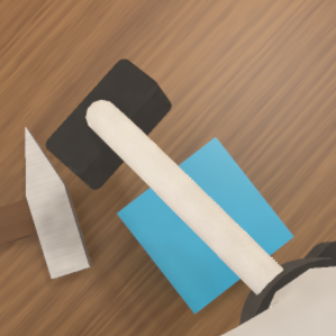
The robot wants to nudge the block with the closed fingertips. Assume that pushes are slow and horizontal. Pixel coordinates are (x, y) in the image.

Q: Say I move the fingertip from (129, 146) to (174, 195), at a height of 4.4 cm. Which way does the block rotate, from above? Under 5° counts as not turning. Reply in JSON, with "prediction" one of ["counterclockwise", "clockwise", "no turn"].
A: {"prediction": "no turn"}
